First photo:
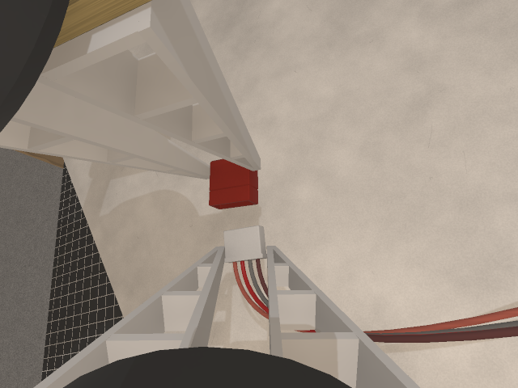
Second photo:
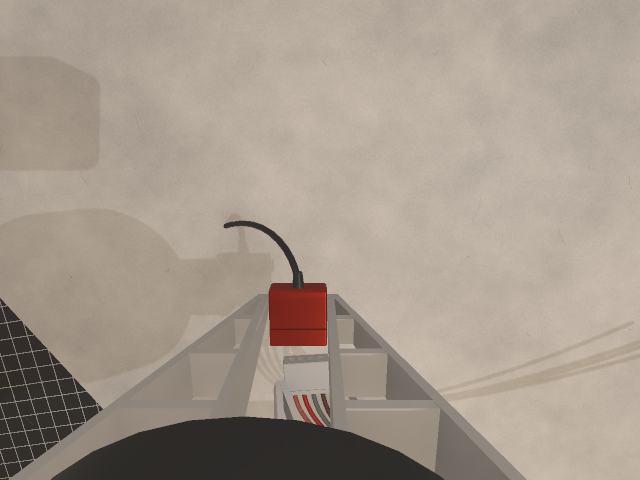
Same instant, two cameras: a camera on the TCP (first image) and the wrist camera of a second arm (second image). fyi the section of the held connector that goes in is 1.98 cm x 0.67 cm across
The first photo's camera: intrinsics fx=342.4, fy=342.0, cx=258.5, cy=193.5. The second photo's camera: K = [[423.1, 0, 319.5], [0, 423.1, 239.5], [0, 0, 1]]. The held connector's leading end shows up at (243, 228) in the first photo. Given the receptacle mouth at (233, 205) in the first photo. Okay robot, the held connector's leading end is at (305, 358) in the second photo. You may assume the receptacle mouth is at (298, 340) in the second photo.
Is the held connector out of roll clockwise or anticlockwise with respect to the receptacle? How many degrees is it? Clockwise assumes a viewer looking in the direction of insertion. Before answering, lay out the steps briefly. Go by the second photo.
Across its leading end, its midline runs from (283, 360) to (328, 357)
Matched to the receptacle, that would run from (283, 359) to (328, 357)
So it's rolled about 1° clockwise
=> 1° clockwise
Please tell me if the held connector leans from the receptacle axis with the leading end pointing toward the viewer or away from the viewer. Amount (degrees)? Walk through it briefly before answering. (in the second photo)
Leading end at (305, 358)
10 mm back along its center line: (307, 378)
If it were straight, that would be at (305, 379)
The difference has a component of 0.7 px away from the viewer
At about 1.23 px/mm, that's 0.7 / 1.23 = 0.6 mm
Its tail end leans asin(0.6 / 10) = 3° that way, so its leading end points toward the viewer
=> 3° toward
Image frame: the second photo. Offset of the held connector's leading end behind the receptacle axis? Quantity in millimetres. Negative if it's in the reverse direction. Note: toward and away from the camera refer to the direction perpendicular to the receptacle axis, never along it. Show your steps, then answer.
The second photo: leading end at (305, 358), receptacle at (298, 340)
The first photo: leading end at (243, 228), receptacle at (233, 205)
Let g be the gap along the axis, d the offset away from the second photo's camera, and s the offset to the right in the second photo
s ≈ 2.8 mm
In the second photo it looks 7.6 mm out along the axis: 0.9 g - 0.45 d = 7.6
In the first photo it looks 11.9 mm out along the axis: 0.97 g + 0.22 d - 0.12 s = 11.9
Solving: g = 11.3 mm, d = 5.7 mm
=> 5.7
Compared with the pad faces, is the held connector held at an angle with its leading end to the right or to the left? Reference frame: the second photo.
Left
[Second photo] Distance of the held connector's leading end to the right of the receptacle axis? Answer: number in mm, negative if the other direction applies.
2.8
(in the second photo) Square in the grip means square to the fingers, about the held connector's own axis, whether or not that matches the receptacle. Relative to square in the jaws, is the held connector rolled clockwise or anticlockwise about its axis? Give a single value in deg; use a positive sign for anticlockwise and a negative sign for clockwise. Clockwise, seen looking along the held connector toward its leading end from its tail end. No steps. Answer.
24
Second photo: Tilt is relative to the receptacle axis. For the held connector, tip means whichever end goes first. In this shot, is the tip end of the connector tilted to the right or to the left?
It's tilted to the left.
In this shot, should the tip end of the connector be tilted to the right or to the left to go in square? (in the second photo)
It should be tilted to the right.
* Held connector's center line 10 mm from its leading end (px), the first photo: (245, 248)
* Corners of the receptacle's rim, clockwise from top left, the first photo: (212, 205), (248, 200), (254, 204), (219, 208)
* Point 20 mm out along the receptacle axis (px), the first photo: (232, 245)
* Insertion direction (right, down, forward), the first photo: [-0.01, -0.96, 0.28]
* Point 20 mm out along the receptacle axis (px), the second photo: (299, 383)
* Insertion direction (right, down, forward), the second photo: [0.00, -0.97, -0.23]
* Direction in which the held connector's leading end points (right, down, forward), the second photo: [-0.06, -0.96, -0.29]
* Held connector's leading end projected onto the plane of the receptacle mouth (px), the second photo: (305, 334)
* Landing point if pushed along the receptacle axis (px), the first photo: (243, 206)
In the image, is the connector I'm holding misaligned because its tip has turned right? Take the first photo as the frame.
No
